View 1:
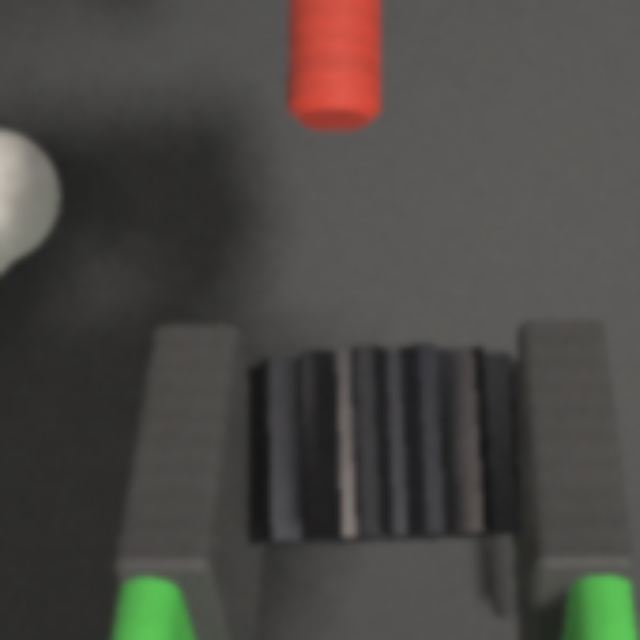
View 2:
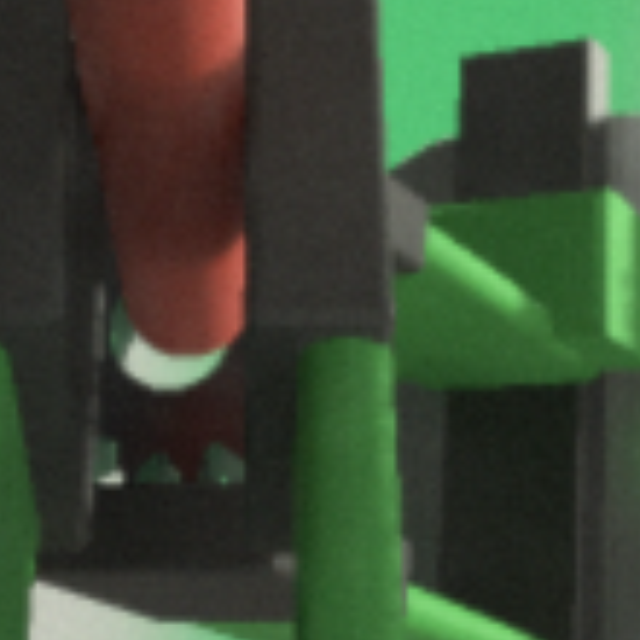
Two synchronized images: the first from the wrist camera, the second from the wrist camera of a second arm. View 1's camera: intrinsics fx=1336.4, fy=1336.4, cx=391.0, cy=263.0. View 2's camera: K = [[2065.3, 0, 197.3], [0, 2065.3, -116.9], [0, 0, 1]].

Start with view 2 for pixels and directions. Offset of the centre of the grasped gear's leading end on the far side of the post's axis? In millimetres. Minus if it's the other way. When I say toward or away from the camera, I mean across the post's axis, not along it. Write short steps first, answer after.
View 2: leading end at (169, 328), post at (187, 302)
View 1: leading end at (381, 366), post at (333, 119)
Let g be the gap along the axis, d the offset away from view 2's camera, and s the offset to the right in view 2
s ≈ -1.4 mm
In view 2 it looks 1.7 mm out along the axis: 0.28 g - 0.96 d - 0.02 s = 1.7
In view 1 it looks 19.8 mm out along the axis: 0.95 g + 0.04 d - 0.31 s = 19.8
Solving: g = 20.2 mm, d = 4.2 mm
Final answer: 4.2

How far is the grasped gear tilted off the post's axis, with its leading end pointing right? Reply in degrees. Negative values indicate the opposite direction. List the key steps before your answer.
Leading end at (169, 328)
10 mm back along its center line: (176, 359)
If it were straight, that would be at (173, 364)
The difference has a component of 3.0 px right
At about 12.88 px/mm, that's 3.0 / 12.88 = 0.2 mm
Its tail end leans asin(0.2 / 10) = 1° that way, so its leading end points left
Final answer: -1
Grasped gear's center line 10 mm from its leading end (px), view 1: (386, 491)
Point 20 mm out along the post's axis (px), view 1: (333, 360)
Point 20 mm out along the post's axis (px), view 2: (195, 381)
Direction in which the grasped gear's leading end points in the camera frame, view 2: [-0.04, -0.44, -0.90]
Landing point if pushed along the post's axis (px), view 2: (157, 242)
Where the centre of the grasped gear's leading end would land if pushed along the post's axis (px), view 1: (380, 127)

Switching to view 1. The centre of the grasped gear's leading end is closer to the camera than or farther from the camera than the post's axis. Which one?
Farther

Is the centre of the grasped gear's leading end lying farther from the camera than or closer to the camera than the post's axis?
Farther
